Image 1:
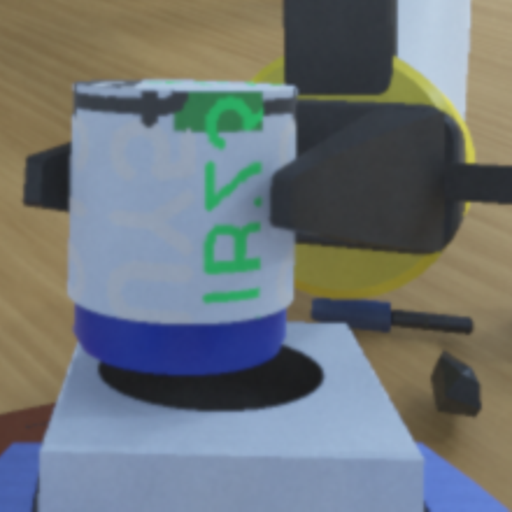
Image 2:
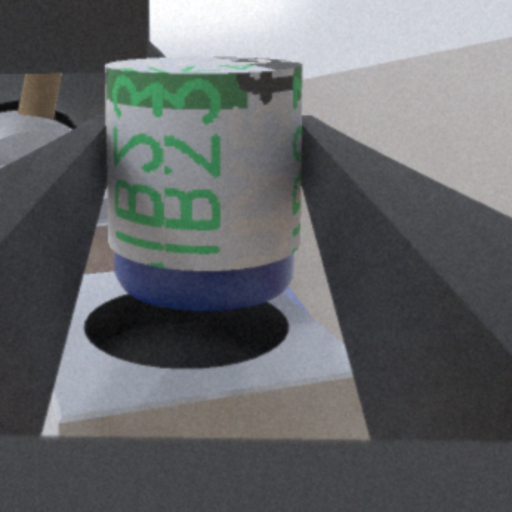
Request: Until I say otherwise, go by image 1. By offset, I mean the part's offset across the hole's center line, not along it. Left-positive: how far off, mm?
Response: 4.8 mm
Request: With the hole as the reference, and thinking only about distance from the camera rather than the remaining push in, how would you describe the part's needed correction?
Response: Further from the camera
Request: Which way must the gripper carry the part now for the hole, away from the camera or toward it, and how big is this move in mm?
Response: Away from the camera, 4.9 mm.
